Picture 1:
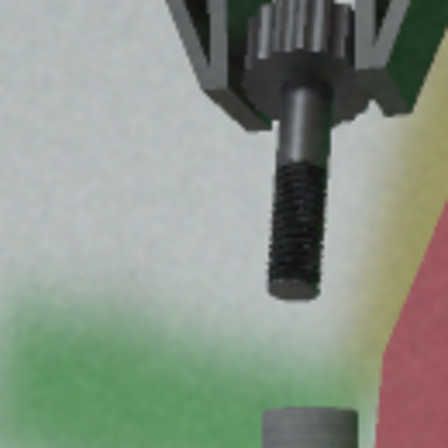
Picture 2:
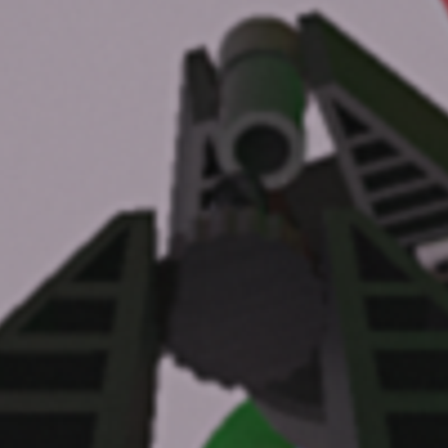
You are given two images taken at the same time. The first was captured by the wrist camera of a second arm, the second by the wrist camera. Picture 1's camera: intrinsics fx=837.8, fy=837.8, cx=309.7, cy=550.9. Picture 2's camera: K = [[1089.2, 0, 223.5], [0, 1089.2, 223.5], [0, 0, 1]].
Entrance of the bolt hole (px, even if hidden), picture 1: [310, 410]
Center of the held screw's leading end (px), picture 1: [293, 293]
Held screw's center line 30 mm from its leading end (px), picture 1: [307, 90]
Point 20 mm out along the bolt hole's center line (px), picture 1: [310, 266]
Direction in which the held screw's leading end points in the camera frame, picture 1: [-0.07, 1.00, -0.05]
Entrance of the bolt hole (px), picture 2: [261, 150]
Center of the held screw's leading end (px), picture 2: [239, 195]
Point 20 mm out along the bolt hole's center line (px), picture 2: [260, 214]
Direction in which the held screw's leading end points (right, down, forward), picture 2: [0.01, -0.36, 0.93]
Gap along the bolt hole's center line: 16.8 mm
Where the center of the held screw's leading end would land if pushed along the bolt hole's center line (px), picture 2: [242, 143]
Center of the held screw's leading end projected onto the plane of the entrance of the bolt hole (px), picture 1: [293, 412]
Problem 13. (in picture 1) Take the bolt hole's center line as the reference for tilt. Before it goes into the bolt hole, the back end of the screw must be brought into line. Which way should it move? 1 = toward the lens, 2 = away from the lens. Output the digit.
1
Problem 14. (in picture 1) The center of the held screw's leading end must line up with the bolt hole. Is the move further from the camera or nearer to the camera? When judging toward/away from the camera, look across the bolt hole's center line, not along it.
Nearer
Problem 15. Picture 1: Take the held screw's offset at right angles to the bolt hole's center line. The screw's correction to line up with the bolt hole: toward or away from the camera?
Toward
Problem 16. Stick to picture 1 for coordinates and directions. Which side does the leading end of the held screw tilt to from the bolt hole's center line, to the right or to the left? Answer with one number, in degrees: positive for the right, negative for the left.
-4
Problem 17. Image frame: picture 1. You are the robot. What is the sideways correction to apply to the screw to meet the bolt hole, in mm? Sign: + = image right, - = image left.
+2.4 mm
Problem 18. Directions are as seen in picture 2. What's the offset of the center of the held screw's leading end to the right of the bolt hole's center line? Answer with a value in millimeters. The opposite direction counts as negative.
-3.0
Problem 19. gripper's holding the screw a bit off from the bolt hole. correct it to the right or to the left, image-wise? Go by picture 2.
to the right
